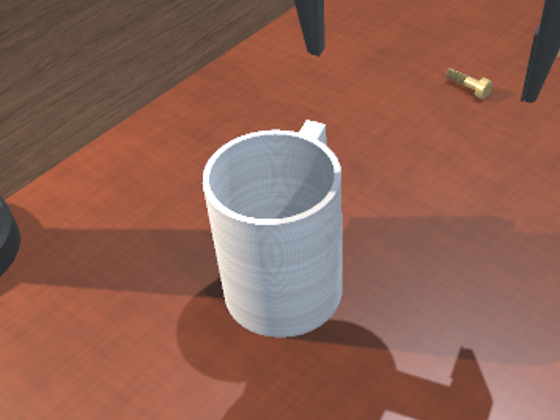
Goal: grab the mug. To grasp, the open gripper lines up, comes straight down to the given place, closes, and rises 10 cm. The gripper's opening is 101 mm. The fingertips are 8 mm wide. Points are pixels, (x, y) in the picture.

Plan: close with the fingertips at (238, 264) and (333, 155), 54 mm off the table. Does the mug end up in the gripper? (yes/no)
no
